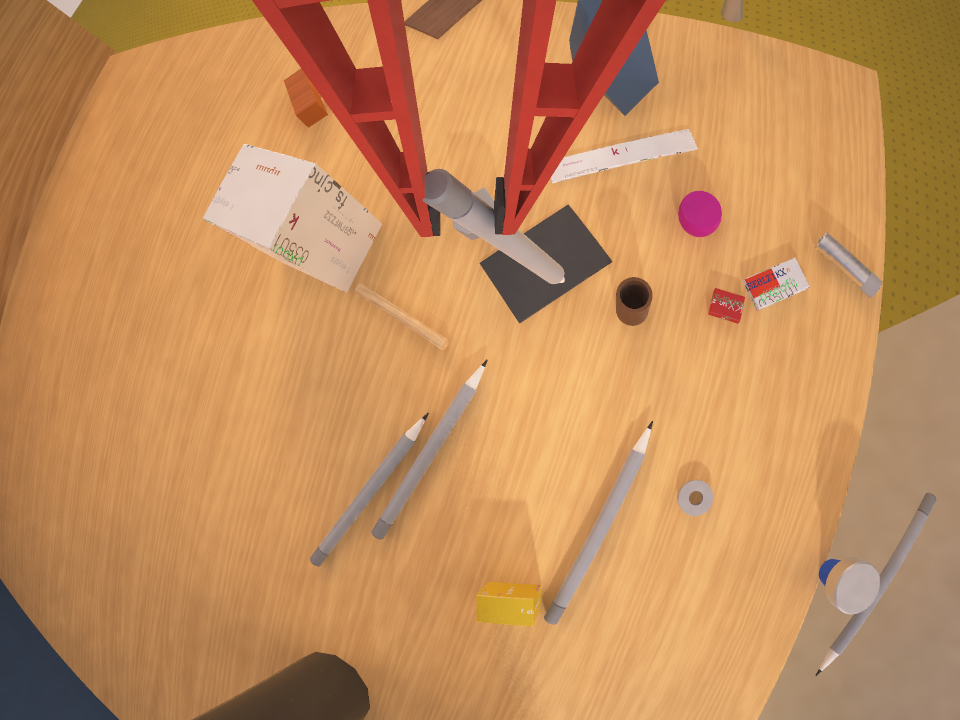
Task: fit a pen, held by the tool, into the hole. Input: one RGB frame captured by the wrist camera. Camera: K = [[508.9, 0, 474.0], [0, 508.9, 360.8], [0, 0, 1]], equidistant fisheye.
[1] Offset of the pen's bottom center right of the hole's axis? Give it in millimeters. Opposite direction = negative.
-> -36.2
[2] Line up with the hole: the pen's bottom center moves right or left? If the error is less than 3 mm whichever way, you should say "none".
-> Right
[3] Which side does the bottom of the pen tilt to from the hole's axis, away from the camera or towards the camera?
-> Away
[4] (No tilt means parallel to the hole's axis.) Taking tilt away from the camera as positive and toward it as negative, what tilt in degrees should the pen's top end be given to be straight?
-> +7°
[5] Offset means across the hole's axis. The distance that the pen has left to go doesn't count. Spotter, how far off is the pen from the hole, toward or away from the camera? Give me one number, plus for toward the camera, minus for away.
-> +1.8 mm
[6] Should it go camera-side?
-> No.
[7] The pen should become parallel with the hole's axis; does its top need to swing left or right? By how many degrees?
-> Right, 8 degrees
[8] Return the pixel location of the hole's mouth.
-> [634, 294]
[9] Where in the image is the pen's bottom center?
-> [564, 281]
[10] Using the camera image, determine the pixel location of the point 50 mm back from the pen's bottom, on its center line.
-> [535, 259]
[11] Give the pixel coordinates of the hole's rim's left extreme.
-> [619, 295]
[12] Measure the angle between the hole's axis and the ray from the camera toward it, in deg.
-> 16 degrees
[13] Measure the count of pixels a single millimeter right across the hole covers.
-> 1.8
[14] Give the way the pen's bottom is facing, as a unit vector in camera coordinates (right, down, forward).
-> [0.39, 0.03, 0.92]
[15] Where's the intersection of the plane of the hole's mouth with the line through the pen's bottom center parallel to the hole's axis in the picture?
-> [570, 302]
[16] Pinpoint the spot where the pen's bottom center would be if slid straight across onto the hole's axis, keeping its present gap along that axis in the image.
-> [637, 273]
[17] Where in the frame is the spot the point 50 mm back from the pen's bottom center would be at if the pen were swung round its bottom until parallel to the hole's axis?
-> [552, 244]
